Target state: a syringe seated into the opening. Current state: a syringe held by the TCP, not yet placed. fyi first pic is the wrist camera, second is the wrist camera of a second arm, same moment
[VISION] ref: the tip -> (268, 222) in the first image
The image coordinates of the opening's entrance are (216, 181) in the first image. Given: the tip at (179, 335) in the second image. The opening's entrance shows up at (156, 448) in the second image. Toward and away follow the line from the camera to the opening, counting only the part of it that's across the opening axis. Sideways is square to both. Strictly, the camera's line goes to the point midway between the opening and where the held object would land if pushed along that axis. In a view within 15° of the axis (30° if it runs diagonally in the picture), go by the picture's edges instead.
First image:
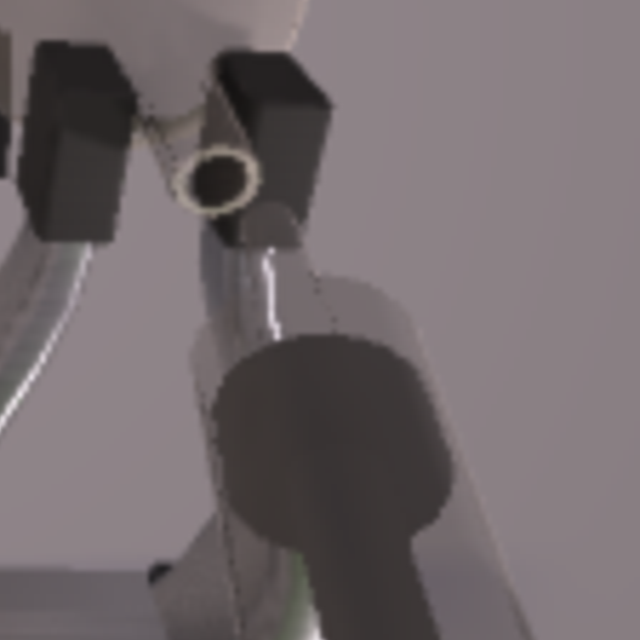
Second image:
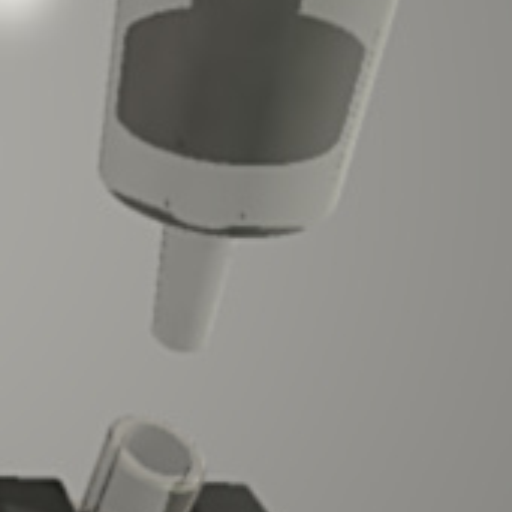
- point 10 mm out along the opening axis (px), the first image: (250, 253)
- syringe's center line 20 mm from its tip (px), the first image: (315, 397)
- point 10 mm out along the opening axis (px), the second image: (191, 367)
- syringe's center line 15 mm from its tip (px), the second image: (207, 190)
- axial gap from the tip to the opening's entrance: 10.4 mm
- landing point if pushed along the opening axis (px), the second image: (145, 417)
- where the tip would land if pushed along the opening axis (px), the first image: (231, 149)
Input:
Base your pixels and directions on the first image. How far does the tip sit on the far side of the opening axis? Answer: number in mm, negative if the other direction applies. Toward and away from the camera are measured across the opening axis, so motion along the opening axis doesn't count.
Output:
-2.7
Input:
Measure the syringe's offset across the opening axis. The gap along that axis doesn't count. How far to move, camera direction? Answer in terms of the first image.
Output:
2.7 mm away from the camera.
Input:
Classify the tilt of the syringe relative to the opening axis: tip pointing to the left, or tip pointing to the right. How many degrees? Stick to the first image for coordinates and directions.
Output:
right, 7°
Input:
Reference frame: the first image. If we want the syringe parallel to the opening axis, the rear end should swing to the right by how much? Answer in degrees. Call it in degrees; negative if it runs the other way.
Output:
7
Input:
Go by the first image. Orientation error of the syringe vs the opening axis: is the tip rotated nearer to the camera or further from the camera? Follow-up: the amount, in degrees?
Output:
further, 5°
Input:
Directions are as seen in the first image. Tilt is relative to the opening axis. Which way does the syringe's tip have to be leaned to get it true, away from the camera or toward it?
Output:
Toward
